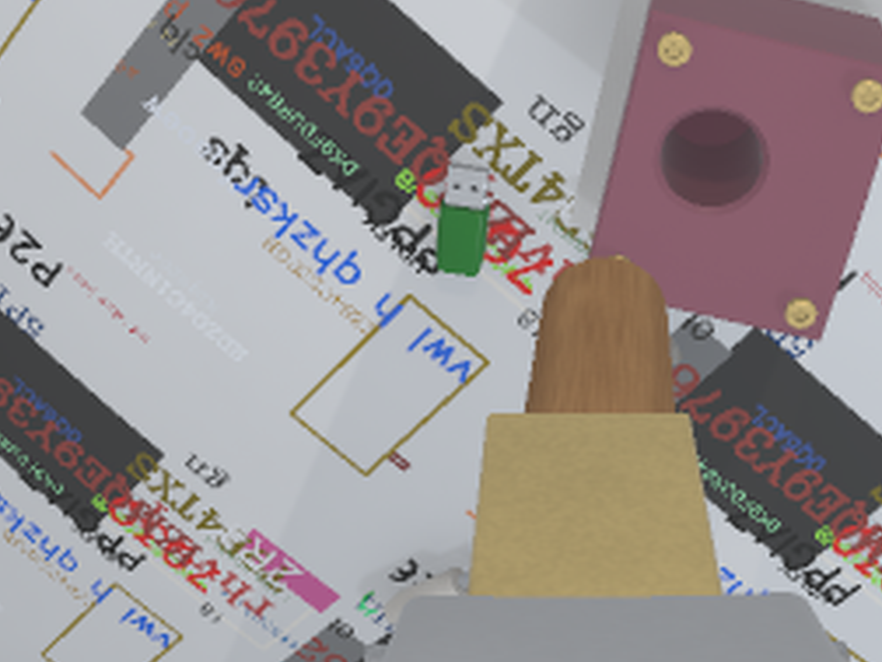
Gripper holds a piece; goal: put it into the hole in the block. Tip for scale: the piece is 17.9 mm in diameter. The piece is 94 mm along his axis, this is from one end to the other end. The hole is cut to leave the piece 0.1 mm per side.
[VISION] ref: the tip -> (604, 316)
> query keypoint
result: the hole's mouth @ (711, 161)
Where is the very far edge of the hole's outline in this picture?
(706, 209)
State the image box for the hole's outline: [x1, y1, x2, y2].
[660, 112, 762, 209]
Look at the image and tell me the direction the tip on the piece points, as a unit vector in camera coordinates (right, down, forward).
[0.08, -0.17, 0.98]
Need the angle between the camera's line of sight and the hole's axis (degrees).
20
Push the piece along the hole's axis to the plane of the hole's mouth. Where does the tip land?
(626, 187)
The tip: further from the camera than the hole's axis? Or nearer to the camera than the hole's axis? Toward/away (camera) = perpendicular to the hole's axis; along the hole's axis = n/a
further
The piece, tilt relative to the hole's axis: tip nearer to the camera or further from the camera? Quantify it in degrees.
5° further
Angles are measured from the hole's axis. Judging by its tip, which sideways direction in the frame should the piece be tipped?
Right
